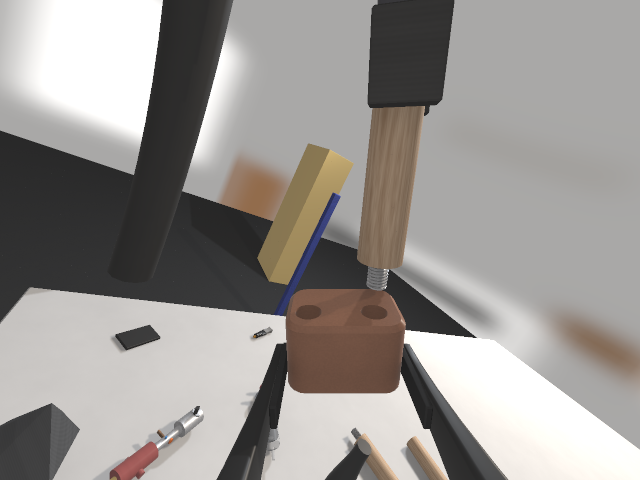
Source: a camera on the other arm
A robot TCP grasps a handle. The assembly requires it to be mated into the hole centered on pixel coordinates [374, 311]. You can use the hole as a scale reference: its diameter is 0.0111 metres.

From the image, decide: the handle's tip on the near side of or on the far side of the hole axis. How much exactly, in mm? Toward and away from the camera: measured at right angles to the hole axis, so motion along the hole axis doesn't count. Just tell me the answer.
far side, 22 mm
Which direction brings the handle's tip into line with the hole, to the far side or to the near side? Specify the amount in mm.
near side, 22 mm
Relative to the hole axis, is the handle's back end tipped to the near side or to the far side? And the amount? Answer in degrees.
near side, 1°
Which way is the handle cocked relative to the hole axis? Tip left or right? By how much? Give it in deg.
left, 3°
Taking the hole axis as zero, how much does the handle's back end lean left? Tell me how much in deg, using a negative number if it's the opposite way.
-3
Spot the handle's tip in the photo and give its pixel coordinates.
x=376, y=286
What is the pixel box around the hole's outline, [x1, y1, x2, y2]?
[360, 304, 387, 319]
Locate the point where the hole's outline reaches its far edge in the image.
x=374, y=305
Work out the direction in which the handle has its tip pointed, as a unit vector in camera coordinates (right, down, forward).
[-0.04, 0.95, 0.31]
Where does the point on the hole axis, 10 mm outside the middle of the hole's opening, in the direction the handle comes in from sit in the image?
x=375, y=290
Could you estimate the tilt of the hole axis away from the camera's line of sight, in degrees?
59°
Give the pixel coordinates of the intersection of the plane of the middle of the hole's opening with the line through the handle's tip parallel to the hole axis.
x=376, y=288
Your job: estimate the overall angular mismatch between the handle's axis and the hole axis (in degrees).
3°
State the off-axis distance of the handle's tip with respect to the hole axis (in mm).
22 mm
